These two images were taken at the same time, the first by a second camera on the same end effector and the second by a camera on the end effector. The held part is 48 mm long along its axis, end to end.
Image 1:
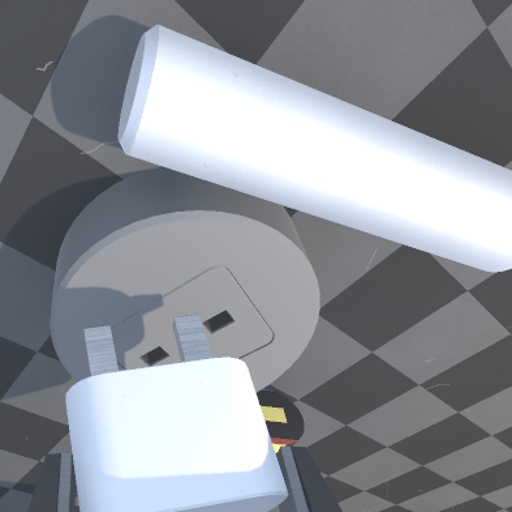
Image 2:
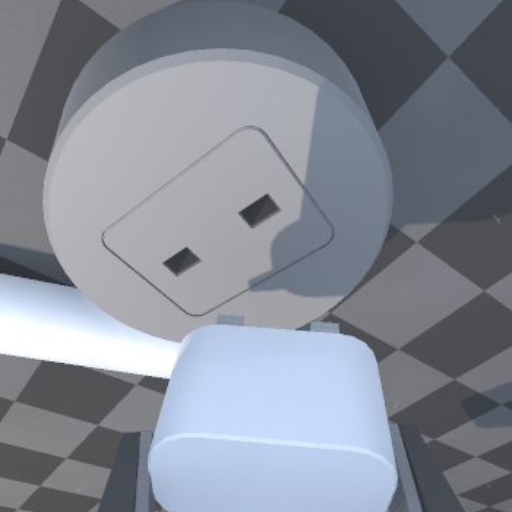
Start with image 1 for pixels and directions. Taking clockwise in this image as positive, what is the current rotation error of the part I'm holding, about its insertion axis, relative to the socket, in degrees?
+38°
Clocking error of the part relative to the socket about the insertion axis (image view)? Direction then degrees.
CW 38 deg
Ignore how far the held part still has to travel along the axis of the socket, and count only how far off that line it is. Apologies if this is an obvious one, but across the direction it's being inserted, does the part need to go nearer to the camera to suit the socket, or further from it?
further
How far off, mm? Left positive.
11 mm
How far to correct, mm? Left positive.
-11 mm
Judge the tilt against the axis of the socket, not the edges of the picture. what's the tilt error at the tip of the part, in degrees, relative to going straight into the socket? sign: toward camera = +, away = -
+13°
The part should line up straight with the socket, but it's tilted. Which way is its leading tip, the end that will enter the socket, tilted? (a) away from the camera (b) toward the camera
b
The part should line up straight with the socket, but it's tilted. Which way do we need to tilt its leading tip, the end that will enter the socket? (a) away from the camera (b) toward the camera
a
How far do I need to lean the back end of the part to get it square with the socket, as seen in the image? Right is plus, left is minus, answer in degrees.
-7°
